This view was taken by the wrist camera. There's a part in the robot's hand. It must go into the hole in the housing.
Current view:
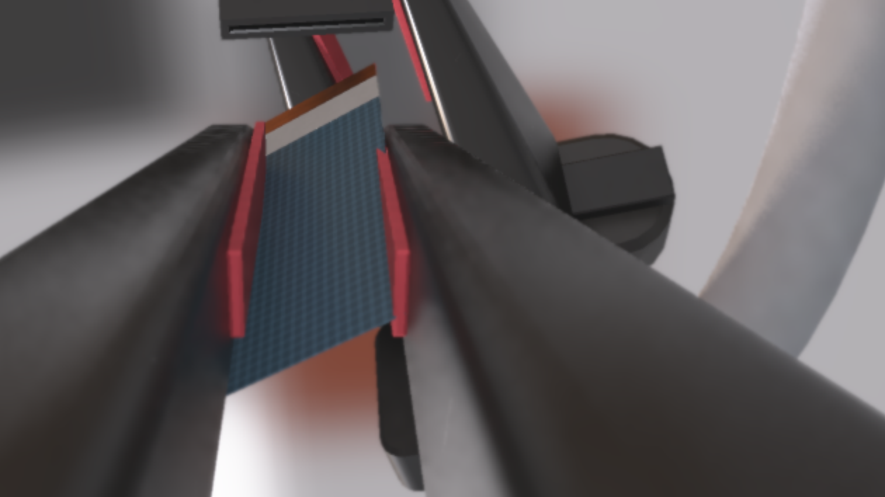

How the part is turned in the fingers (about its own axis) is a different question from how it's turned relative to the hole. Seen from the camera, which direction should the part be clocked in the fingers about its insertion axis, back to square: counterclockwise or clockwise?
clockwise
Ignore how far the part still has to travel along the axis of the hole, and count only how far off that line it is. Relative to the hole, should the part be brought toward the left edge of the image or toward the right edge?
It should be brought toward the right edge.
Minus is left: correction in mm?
1.5 mm
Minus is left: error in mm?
-1.5 mm
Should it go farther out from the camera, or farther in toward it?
Farther in toward the camera, 3.7 mm.
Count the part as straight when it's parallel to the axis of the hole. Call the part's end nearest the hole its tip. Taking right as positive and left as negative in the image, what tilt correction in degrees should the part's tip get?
-4°
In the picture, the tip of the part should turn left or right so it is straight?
left
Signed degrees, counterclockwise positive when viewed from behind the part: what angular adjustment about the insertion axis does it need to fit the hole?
-31
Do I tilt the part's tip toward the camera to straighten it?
Yes.
